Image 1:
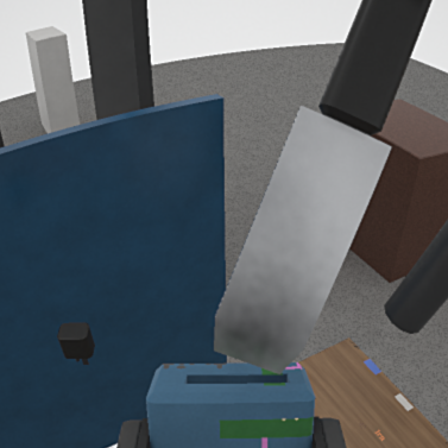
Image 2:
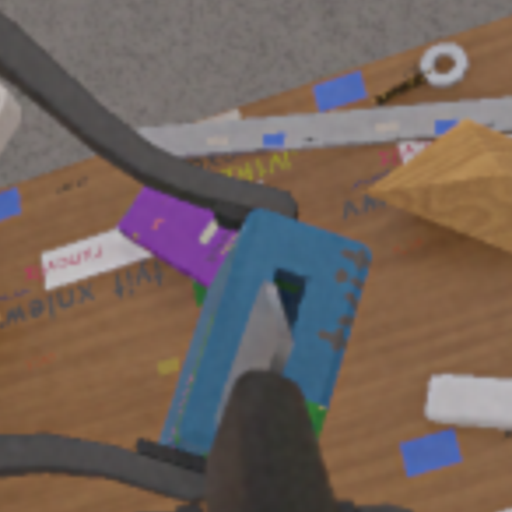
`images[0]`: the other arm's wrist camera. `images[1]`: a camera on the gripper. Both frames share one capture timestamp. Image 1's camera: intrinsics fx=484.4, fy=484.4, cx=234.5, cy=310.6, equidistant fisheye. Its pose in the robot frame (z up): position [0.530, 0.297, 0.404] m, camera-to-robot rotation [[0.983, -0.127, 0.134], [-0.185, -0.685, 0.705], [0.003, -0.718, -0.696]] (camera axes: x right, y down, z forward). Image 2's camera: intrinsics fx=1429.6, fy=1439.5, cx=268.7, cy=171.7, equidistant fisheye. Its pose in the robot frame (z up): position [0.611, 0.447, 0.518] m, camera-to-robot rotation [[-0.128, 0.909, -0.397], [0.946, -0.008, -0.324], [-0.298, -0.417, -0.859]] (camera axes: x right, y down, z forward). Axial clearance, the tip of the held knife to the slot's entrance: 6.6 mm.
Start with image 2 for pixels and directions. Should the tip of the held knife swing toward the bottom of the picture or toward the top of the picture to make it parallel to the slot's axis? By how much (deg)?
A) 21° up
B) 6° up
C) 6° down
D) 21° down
D
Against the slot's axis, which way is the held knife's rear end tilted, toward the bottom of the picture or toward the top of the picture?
Down
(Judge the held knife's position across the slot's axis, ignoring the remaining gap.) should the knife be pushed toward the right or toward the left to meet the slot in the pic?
toward the right
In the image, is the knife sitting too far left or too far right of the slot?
Left
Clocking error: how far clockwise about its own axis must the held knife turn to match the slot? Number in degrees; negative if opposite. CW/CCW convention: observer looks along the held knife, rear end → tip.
0
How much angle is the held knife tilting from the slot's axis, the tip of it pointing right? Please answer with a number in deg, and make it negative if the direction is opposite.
7
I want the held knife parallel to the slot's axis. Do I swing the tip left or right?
Left
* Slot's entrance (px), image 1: [237, 378]
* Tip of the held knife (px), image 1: [247, 362]
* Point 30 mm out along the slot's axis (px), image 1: [236, 262]
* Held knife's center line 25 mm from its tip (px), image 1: [287, 267]
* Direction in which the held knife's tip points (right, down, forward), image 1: [-0.37, 0.89, 0.26]
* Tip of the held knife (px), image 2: [243, 342]
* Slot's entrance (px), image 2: [270, 346]
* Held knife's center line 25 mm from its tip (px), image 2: [247, 372]
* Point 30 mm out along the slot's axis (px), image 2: [304, 307]
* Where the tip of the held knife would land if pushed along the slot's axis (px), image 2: [237, 349]
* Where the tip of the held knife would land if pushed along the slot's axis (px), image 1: [247, 386]
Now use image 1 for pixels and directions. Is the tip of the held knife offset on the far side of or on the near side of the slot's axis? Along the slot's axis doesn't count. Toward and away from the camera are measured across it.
Near side
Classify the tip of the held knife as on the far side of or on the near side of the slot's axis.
Near side
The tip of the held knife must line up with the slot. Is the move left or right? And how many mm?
Left, 2.4 mm
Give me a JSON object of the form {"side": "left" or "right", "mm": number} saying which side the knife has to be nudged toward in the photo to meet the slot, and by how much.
{"side": "left", "mm": 2.4}
